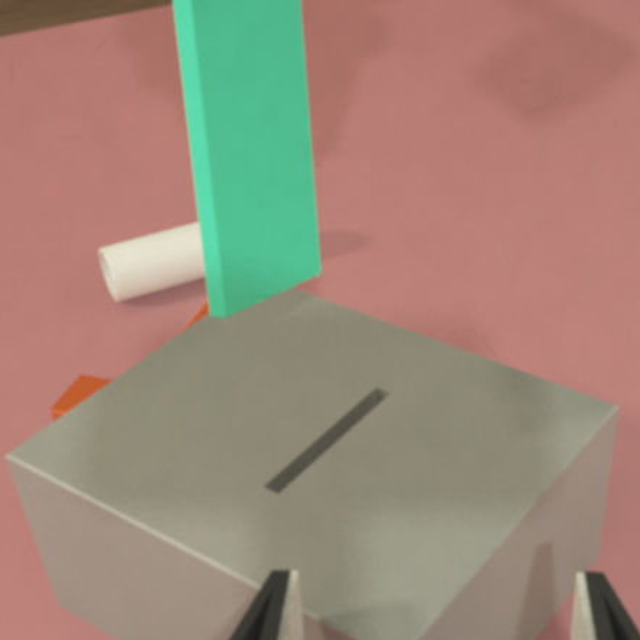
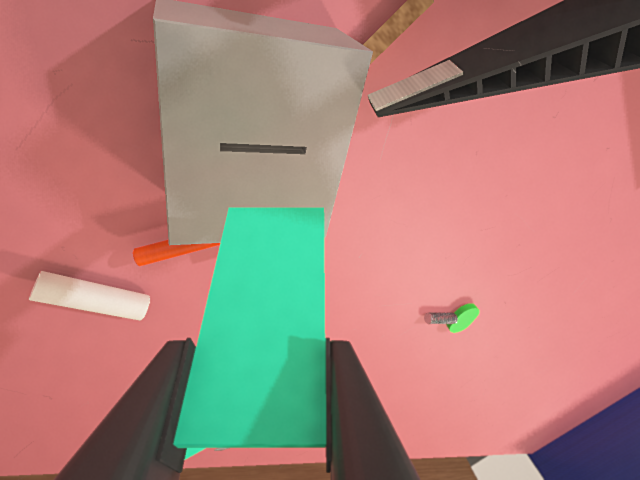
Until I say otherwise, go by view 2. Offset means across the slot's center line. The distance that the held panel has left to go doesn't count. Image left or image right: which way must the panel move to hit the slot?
Image right

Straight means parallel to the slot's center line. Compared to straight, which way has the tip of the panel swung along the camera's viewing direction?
Toward the camera

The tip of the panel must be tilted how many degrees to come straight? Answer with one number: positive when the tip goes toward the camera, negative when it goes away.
-4.6°

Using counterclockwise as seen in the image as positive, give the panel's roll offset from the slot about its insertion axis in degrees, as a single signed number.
12.8

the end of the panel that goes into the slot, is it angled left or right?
right

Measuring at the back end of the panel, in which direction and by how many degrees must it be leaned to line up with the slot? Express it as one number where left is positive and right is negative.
-18.9°

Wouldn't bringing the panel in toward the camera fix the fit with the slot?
Yes

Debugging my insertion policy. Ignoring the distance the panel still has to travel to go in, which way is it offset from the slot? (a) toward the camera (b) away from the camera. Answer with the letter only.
b

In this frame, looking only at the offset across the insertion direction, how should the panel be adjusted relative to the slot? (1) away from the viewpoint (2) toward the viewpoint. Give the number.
2
